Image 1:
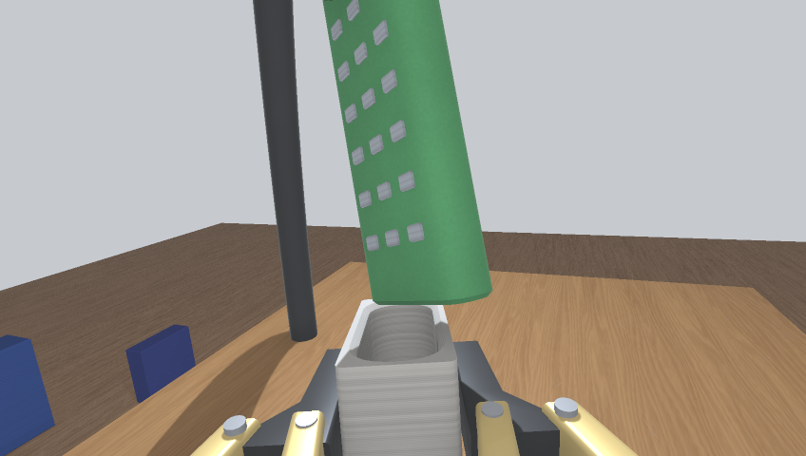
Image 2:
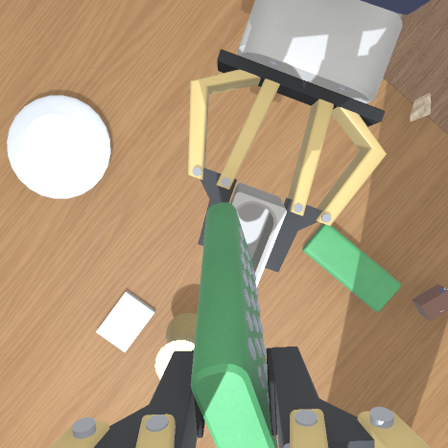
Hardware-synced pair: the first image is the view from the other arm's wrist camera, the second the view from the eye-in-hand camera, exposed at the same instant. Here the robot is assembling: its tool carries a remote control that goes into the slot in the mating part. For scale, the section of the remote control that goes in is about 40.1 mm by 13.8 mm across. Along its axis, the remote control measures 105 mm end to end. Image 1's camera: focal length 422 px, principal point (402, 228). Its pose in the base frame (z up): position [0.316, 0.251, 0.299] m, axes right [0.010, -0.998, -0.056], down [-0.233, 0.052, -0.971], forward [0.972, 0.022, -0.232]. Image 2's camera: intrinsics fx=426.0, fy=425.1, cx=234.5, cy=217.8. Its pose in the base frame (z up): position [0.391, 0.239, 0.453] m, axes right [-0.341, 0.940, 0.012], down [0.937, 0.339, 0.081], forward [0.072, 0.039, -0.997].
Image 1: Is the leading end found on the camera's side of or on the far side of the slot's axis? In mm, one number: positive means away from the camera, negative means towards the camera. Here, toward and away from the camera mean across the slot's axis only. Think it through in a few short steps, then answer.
Image 1: leading end at (427, 300), slot at (398, 323)
Image 2: leading end at (230, 241), slot at (243, 249)
Let g be the gap along the axis, d the offset away from image 1's camera, and s the offset to the right in image 1
s ≈ 7.8 mm
In image 1 it looks 5.2 mm out along the axis: 0.95 g + 0.32 d - 0.01 s = 5.2
In image 2 it looks -4.1 mm out along the axis: 0.28 g + 0.91 d - 0.31 s = -4.1
Solving: g = 6.9 mm, d = -4.0 mm
Final answer: -4.0
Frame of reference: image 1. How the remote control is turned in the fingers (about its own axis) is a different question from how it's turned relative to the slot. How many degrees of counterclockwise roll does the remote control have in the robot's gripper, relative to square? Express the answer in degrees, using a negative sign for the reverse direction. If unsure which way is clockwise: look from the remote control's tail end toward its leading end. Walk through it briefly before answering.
Across its leading end, its midline runs from (409, 304) to (444, 295)
Square in the fingers, that would run from (406, 304) to (446, 295)
So it's rolled about 13° counterclockwise
Final answer: +13
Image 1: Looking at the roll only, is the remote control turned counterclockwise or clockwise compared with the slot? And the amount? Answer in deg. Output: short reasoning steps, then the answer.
Across its leading end, its midline runs from (409, 304) to (444, 295)
Matched to the slot, that would run from (405, 303) to (449, 296)
So it's rolled about 36° counterclockwise
Final answer: 36 deg counterclockwise
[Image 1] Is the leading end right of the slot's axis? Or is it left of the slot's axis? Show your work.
Leading end at (427, 300), slot at (398, 323)
Gap along the axis ≈ 6.9 mm
Pushed straight in, it lands at (428, 326)
Its miss has a component of 29.6 px right
Scale that way ≈ 3.82 px/mm
Offset = 29.6 / 3.82 = 7.7 mm
Final answer: Right
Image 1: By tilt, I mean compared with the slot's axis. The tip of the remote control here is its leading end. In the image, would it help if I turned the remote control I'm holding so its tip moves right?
No
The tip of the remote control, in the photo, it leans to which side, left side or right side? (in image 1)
right
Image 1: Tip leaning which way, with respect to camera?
Toward the camera.
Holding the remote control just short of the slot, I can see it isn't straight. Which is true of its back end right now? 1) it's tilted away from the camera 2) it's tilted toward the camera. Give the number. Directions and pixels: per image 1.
1
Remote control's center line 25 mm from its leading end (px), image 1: (410, 204)
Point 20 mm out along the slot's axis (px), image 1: (393, 249)
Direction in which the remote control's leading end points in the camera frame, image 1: [0.17, 0.98, -0.06]
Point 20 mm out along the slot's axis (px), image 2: (243, 262)
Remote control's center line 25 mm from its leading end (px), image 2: (231, 267)
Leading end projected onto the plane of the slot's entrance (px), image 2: (231, 237)
